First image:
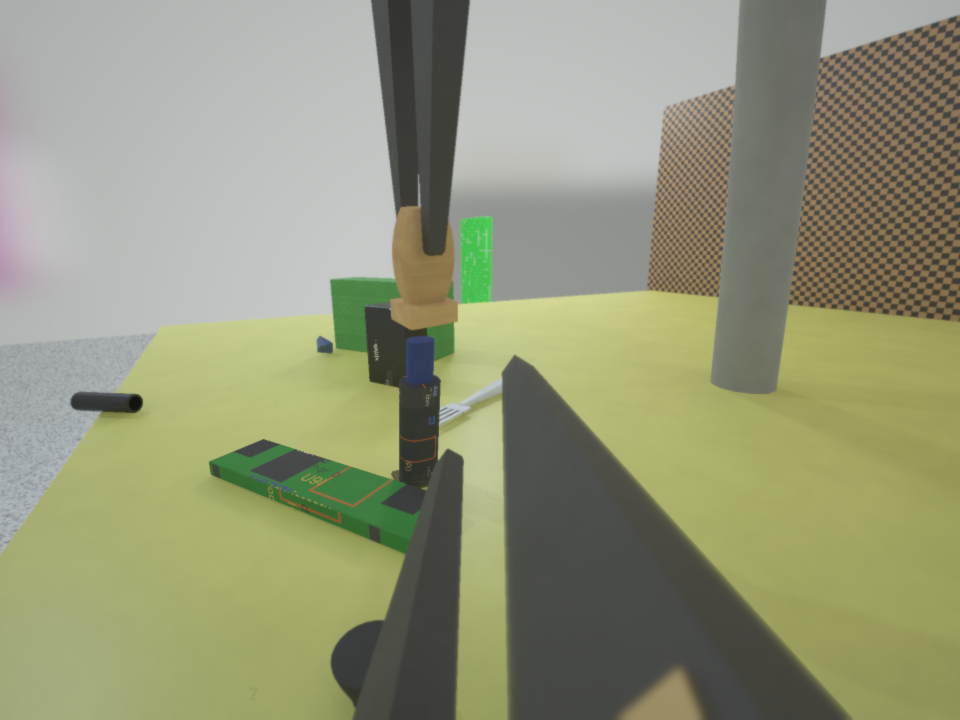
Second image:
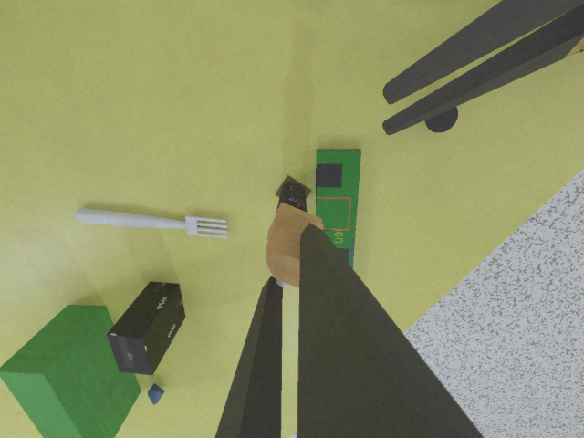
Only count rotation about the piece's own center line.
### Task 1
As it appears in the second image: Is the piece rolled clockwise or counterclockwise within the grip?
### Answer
Counterclockwise
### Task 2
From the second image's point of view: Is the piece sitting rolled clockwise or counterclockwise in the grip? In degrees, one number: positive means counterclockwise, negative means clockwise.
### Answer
10
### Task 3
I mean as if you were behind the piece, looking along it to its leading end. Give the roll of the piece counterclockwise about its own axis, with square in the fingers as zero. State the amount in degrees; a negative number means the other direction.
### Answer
10
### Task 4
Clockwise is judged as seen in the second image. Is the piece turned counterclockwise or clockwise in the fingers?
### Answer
Counterclockwise
